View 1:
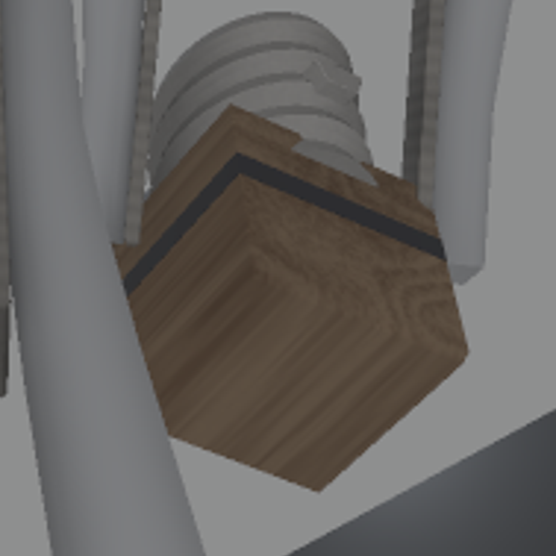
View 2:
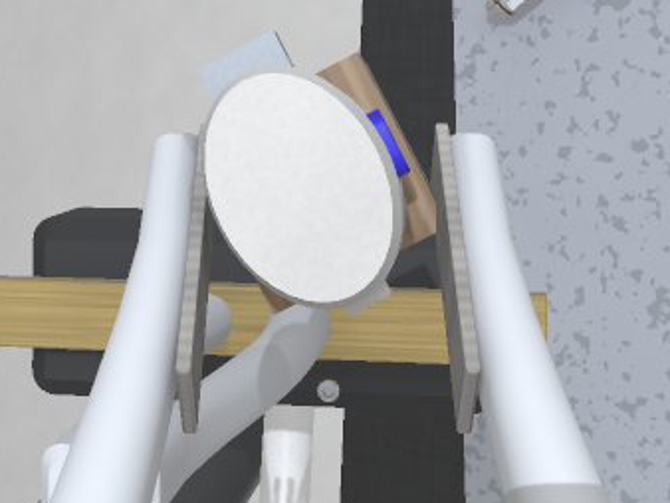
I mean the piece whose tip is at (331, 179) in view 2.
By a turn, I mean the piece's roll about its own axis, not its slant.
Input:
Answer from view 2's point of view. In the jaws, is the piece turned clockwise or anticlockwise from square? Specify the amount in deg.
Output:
27° anticlockwise

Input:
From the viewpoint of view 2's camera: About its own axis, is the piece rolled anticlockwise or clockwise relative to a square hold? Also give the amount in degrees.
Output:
27° anticlockwise

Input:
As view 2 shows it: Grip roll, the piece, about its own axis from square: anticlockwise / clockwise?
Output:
Anticlockwise
